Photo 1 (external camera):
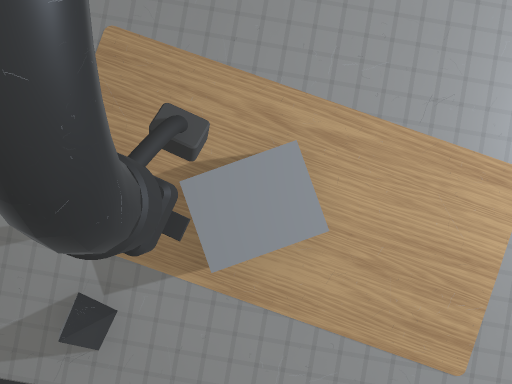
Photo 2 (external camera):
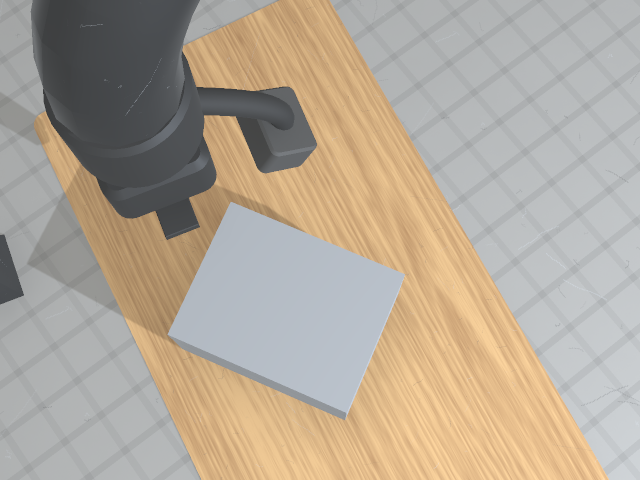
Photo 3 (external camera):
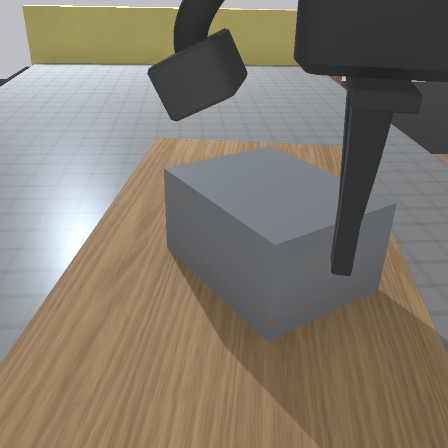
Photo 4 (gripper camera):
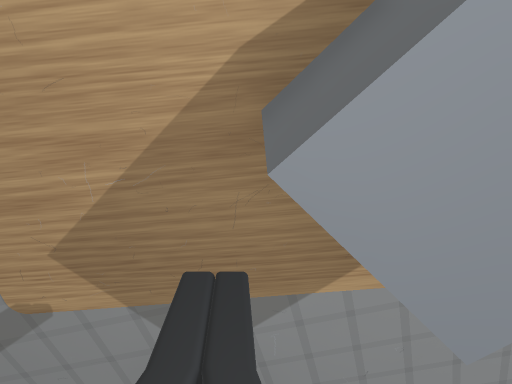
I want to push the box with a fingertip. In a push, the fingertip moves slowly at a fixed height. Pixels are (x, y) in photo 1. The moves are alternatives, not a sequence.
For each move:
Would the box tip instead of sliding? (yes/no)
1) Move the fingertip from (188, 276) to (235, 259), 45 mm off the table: no
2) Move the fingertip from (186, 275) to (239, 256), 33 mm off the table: no
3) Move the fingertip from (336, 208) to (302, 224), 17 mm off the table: no
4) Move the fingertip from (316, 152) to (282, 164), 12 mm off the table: no
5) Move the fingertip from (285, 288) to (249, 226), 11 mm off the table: no
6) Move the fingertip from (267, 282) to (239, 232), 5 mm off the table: no
